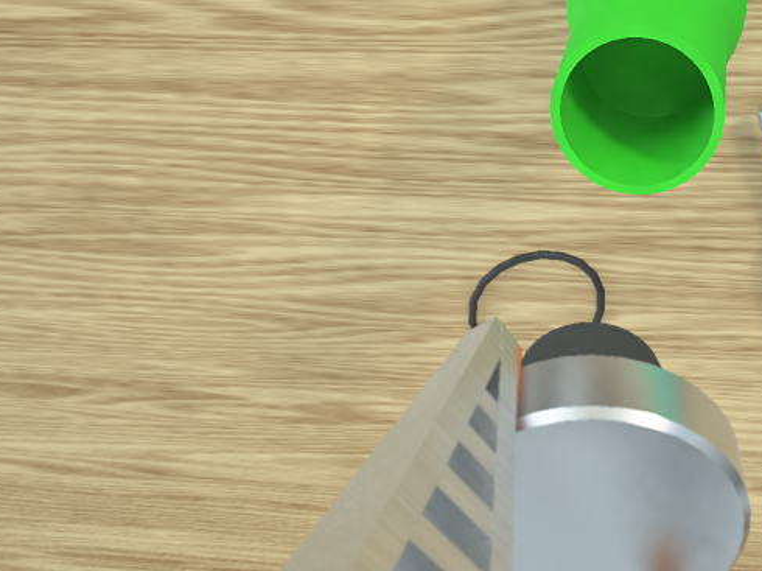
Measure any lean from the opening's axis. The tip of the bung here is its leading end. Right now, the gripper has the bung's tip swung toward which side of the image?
Left

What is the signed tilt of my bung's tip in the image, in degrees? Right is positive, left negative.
-6°

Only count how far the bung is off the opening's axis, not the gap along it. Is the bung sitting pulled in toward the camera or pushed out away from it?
Pushed out away from the camera, 11 mm.

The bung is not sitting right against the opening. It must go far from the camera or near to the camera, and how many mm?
Near to the camera, by 11 mm.

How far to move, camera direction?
11 mm toward the camera.

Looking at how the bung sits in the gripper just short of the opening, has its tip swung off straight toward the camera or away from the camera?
Its tip has swung 5° away from the camera.

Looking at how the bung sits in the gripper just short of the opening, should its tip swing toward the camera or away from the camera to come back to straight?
Its tip should swing 5° toward the camera.
